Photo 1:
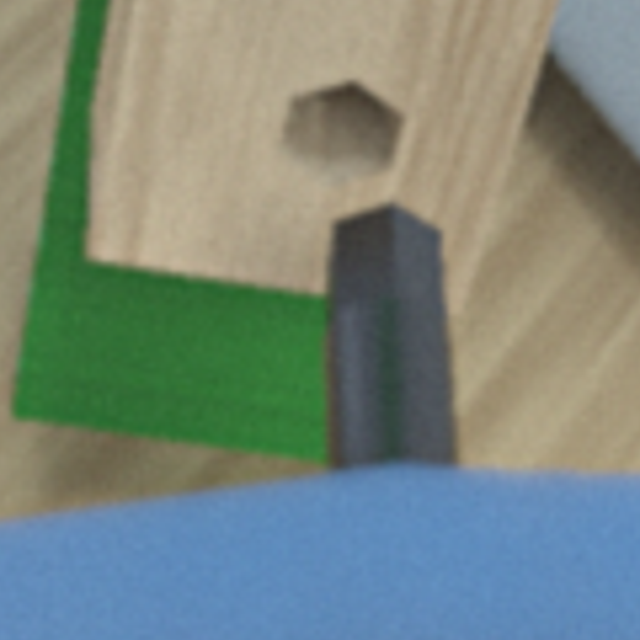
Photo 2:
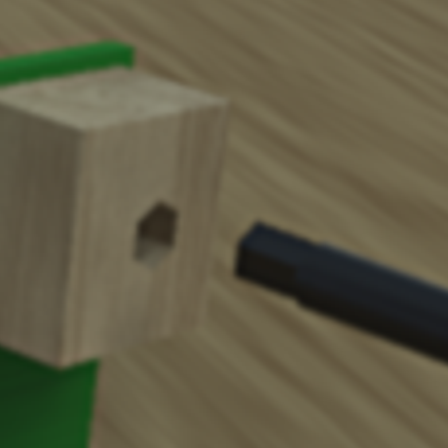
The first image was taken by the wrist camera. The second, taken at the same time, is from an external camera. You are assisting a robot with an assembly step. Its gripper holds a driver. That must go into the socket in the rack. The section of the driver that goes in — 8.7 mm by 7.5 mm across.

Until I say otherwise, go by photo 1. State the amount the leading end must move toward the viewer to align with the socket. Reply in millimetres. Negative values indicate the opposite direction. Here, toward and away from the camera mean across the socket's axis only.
-0.7

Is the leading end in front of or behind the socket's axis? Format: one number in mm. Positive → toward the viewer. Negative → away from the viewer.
0.7

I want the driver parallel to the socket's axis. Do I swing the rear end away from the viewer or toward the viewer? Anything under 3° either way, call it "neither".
neither

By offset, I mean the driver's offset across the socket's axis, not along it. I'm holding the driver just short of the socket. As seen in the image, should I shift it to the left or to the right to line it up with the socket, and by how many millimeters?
To the left, 2.6 mm

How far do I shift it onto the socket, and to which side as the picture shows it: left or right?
2.6 mm to the left
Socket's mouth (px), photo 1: (340, 134)
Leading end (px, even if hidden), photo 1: (382, 244)
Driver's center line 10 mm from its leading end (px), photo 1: (387, 345)
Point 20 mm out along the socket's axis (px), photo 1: (347, 320)
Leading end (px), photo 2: (250, 251)
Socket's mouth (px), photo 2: (155, 235)
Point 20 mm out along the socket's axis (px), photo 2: (281, 280)
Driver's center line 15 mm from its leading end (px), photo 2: (348, 289)
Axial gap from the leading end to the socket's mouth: 13.2 mm
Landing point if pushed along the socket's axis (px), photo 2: (168, 222)
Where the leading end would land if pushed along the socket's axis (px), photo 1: (376, 125)

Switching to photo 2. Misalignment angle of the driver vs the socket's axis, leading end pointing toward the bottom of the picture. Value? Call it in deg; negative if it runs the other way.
-1.4
